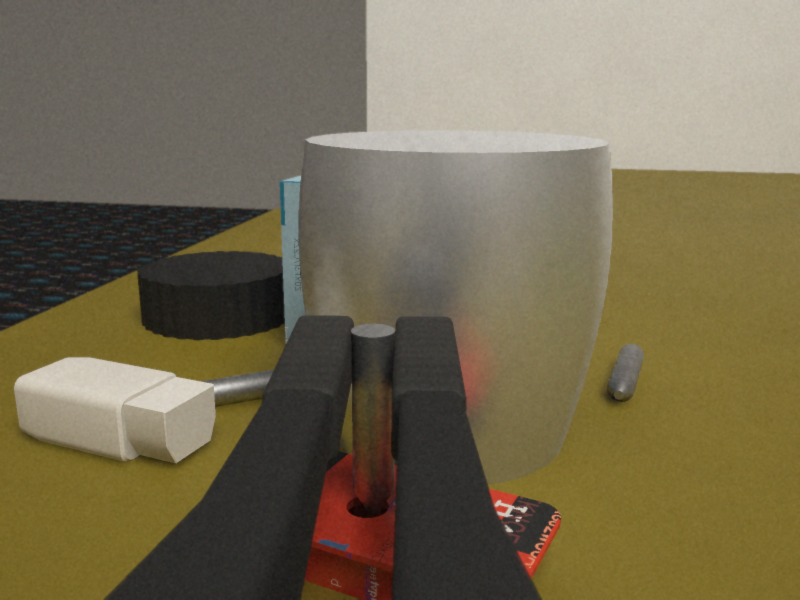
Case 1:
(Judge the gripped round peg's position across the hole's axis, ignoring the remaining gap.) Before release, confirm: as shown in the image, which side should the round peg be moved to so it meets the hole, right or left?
Left
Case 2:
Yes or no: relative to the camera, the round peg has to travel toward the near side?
No
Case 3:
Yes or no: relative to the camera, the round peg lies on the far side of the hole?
No
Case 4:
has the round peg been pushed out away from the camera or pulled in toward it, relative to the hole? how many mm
pulled in toward the camera, 1.3 mm
